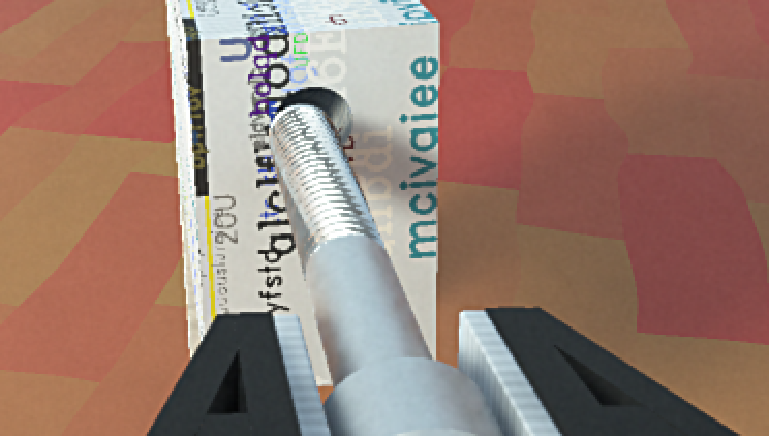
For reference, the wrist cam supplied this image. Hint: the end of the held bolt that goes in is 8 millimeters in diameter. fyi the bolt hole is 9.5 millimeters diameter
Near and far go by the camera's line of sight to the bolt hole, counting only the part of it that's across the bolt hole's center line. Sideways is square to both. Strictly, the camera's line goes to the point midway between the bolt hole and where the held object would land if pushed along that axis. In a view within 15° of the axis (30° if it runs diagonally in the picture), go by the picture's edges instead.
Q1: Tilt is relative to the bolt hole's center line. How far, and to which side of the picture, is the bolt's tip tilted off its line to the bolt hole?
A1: 2° to the right
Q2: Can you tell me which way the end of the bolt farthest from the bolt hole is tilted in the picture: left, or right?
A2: Left
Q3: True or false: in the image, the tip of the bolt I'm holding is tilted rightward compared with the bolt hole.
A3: True
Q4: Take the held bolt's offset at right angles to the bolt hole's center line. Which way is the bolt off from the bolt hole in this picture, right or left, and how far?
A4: Left, 1.8 mm
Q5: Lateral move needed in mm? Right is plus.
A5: 1.8 mm
